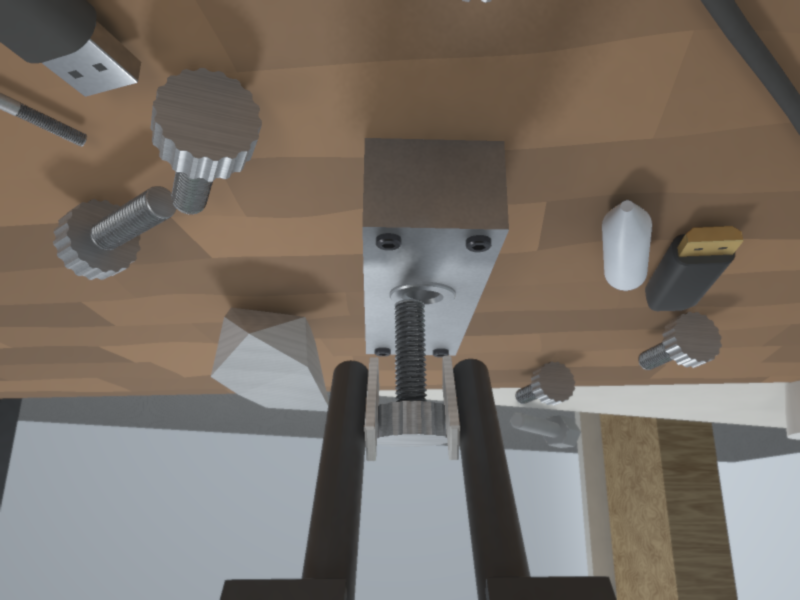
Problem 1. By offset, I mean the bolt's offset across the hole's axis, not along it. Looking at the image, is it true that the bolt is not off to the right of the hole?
Yes
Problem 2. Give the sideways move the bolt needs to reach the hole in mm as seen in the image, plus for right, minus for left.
+3.4 mm
